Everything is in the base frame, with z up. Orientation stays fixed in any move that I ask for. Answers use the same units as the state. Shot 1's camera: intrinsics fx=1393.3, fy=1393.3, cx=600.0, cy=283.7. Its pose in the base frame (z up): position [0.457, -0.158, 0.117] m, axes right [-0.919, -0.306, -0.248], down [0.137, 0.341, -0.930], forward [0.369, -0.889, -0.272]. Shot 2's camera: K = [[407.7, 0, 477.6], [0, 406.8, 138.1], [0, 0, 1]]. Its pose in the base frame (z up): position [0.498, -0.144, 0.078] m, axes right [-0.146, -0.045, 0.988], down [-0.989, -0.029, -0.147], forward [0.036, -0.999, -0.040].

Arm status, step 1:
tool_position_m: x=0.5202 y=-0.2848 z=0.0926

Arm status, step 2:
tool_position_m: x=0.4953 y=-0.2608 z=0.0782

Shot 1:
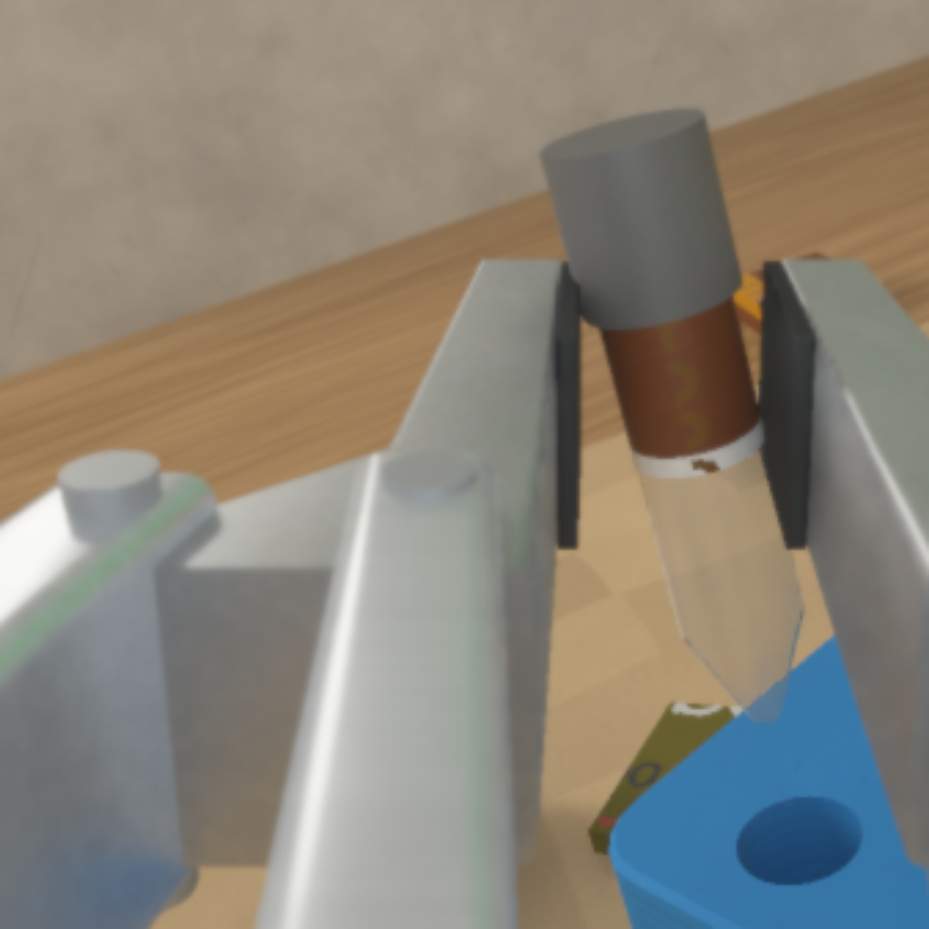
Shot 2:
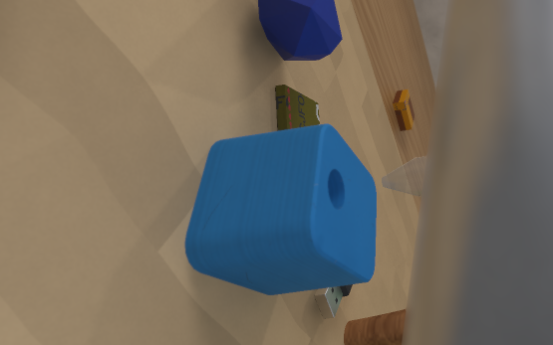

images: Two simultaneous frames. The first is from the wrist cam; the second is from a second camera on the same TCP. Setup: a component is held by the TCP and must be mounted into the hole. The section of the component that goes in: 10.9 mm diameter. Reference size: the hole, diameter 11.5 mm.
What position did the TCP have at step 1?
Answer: x=0.5202 y=-0.2848 z=0.0926
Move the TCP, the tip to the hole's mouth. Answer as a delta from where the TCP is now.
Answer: x=-0.0001 y=0.0000 z=-0.0133
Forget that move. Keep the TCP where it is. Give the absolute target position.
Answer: x=0.4953 y=-0.2608 z=0.0782
